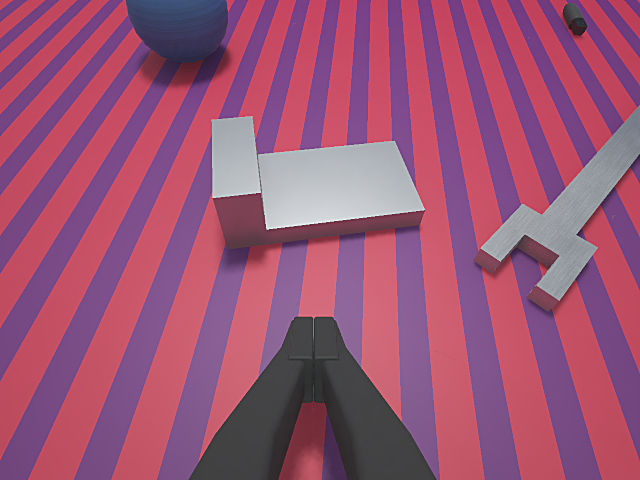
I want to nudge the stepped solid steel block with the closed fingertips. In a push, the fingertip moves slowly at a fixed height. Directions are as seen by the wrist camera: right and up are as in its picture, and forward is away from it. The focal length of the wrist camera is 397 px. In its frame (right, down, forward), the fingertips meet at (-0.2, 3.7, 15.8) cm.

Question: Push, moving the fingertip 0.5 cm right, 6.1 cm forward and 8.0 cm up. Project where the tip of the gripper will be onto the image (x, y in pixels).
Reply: (325, 163)

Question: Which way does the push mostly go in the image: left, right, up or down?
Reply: up

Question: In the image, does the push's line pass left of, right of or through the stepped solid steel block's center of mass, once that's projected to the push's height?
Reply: Right of it

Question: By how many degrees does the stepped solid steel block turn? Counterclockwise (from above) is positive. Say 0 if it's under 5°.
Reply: 39

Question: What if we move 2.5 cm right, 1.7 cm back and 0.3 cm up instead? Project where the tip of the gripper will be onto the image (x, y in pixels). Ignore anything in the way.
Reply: (382, 338)
